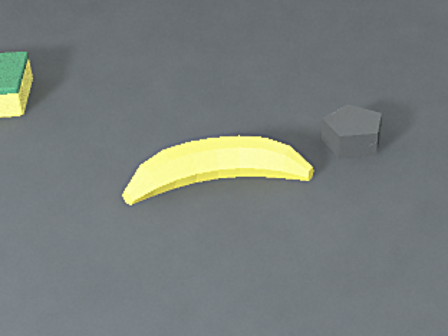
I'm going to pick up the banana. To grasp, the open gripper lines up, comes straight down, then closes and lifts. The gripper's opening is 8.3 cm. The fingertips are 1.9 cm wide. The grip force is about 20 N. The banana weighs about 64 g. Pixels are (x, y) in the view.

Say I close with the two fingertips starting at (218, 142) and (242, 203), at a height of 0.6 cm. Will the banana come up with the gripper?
Yes.
